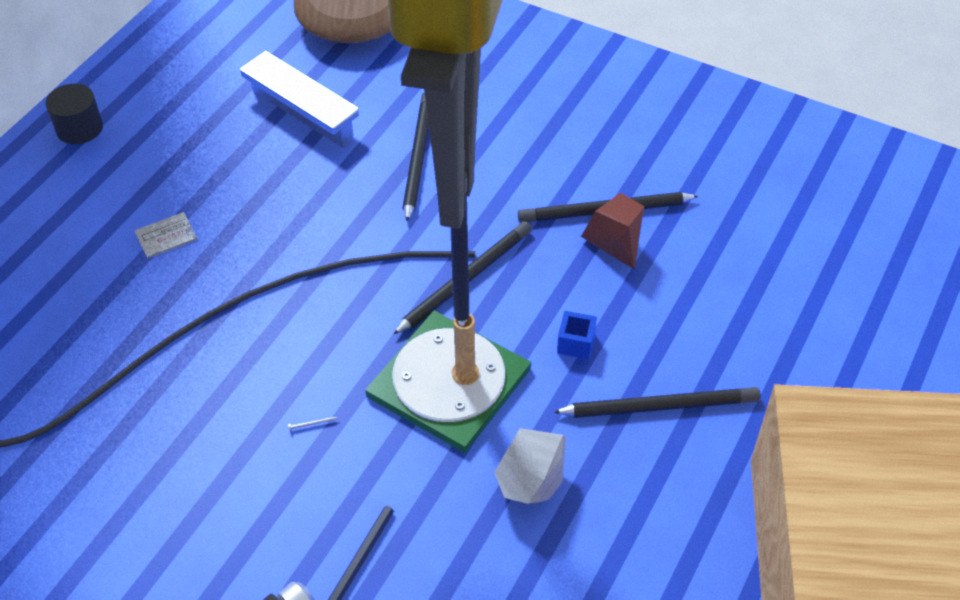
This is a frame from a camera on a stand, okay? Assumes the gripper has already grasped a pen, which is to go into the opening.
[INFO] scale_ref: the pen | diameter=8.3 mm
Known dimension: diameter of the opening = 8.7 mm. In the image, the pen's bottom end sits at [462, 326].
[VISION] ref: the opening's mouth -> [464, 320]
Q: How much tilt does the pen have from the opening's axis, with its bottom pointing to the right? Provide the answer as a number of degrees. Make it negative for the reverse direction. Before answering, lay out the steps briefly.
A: Bottom at [462, 326]
50 mm back along its center line: [460, 264]
If it were straight, that would be at [460, 264]
The difference has a component of 0.0 px to the right
At about 2.06 px/mm, that's 0.0 / 2.06 = 0.0 mm
Its upper end leans asin(0.0 / 50) = 0° that way
Answer: 0

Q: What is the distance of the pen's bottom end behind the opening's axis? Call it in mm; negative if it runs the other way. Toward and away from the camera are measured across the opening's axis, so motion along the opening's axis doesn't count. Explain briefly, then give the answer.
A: Bottom at [462, 326], opening at [464, 320]
Gap along the axis ≈ 1.0 mm
Pushed straight in, it lands at [462, 328]
Its miss has a component of 7.4 px toward the viewer
Scale that way ≈ 1.53 px/mm
Offset = 7.4 / 1.53 = 4.8 mm
Answer: -4.8

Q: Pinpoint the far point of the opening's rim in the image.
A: [463, 314]

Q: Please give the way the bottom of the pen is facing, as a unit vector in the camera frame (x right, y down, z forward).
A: [0.01, 0.62, 0.78]
